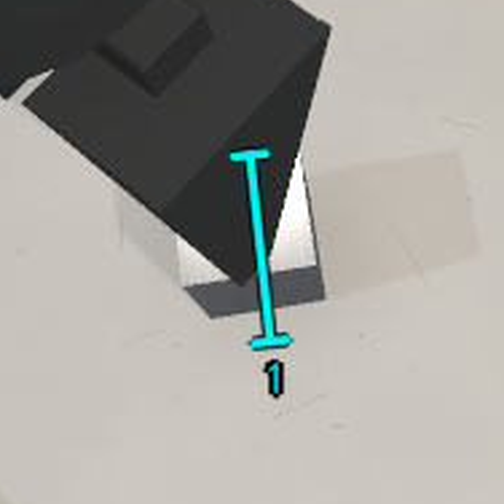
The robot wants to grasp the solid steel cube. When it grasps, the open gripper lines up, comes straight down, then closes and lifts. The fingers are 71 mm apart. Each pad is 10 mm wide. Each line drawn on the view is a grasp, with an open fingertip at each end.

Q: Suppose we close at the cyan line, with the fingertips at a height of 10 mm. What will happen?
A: It's held firmly, and lifts cleanly.
